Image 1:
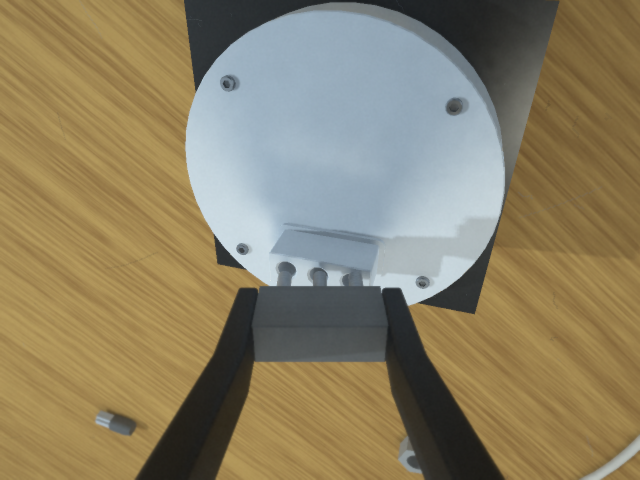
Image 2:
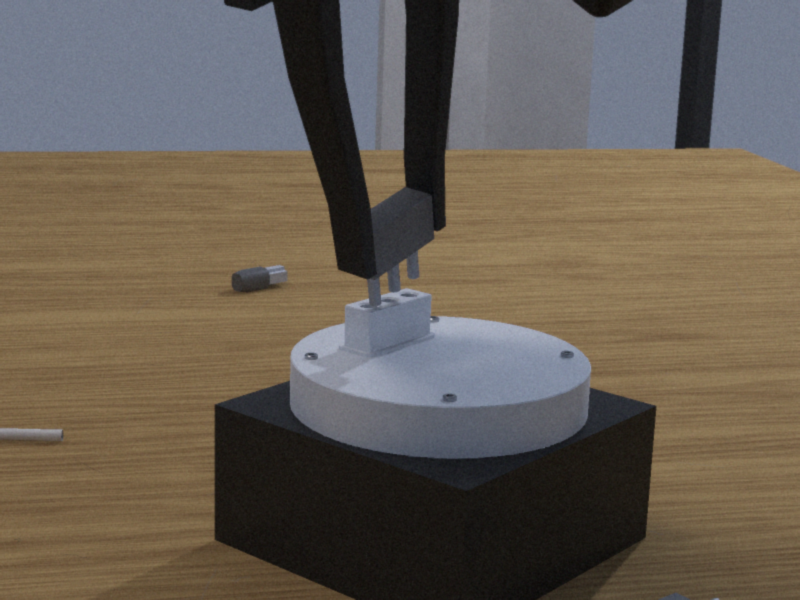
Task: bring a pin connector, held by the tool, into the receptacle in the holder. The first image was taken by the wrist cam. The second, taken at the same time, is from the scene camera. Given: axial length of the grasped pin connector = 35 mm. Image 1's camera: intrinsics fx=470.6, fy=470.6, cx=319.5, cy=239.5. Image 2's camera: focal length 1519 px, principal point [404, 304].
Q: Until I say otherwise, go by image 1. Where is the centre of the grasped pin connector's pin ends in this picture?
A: [319, 276]

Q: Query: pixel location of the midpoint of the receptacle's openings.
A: [318, 276]

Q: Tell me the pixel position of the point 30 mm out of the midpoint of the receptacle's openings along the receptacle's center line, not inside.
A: [291, 334]

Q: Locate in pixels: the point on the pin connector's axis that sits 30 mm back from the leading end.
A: [319, 333]

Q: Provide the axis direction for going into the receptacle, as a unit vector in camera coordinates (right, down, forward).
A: [0.27, -0.53, 0.80]

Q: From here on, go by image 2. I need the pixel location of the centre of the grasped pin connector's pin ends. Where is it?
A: [394, 289]

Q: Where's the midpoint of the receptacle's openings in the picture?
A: [389, 299]

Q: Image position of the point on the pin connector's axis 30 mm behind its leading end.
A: [389, 221]

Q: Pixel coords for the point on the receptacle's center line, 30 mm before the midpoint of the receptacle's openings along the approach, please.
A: [391, 224]

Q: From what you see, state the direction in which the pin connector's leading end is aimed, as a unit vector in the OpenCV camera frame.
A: [0.07, 0.85, 0.52]

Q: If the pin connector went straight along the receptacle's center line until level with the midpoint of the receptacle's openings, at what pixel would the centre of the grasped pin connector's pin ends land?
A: [394, 302]

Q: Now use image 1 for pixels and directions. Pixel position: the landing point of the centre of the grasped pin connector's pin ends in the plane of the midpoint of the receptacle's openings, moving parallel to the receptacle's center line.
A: [324, 267]

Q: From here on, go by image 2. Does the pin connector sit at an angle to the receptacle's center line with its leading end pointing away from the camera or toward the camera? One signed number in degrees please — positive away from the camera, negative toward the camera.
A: +16

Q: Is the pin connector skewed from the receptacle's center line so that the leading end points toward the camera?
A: No

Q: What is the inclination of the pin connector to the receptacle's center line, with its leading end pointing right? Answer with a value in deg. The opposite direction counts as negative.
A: +6

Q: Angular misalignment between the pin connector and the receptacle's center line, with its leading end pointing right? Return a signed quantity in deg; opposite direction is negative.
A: +6

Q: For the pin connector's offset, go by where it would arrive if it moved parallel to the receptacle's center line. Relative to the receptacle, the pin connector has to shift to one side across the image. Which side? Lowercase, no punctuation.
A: left

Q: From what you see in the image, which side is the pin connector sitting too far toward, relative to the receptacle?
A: The right

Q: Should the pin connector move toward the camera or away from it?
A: away

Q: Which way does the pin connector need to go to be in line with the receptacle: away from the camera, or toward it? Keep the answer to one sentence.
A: It needs to go away from the camera.

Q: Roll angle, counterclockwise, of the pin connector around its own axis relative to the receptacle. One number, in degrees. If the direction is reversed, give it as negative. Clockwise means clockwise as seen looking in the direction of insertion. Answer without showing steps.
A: +2

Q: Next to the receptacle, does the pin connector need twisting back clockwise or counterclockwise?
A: clockwise

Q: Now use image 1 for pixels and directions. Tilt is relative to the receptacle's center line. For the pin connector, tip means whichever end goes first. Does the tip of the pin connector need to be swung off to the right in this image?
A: Yes.

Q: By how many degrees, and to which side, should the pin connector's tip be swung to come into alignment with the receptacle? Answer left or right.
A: 13 degrees, right
